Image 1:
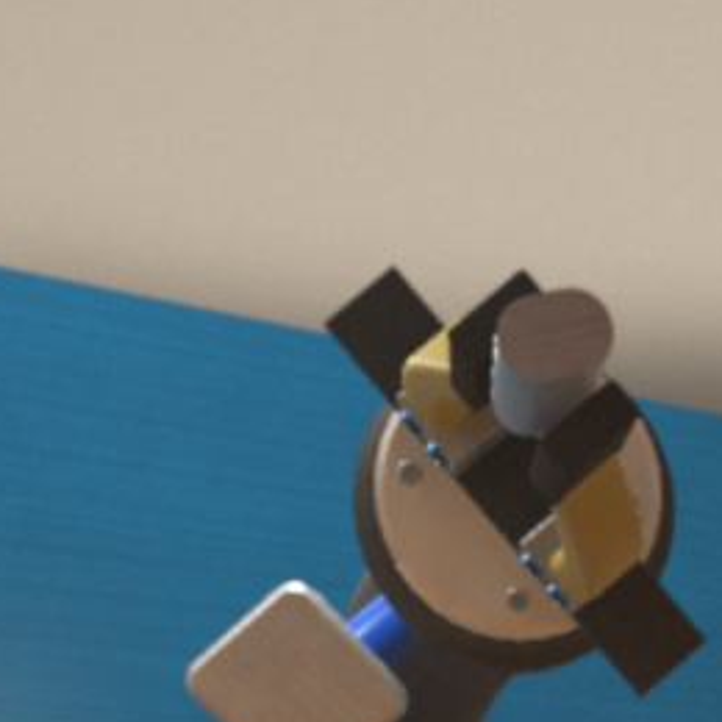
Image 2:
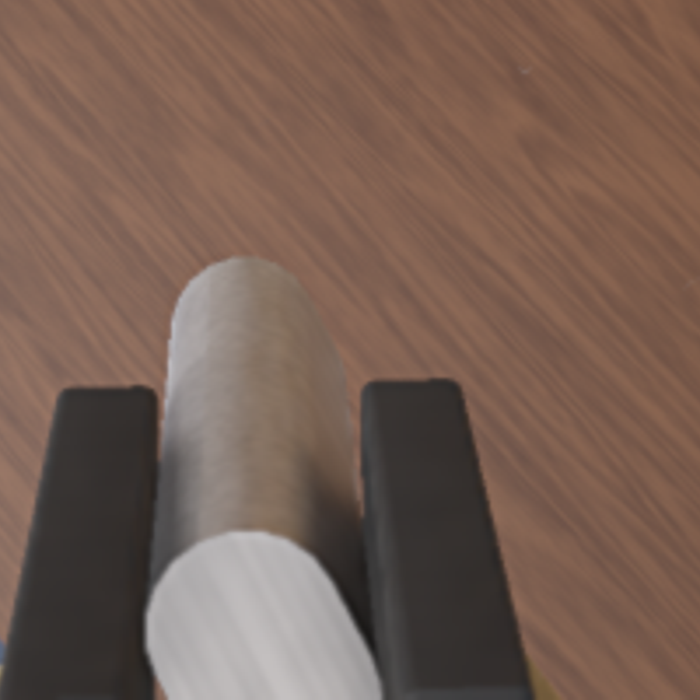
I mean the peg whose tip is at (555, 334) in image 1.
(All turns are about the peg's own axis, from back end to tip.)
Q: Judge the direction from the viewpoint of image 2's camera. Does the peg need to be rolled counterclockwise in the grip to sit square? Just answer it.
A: no

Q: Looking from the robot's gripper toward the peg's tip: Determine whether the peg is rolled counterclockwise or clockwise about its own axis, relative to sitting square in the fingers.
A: counterclockwise
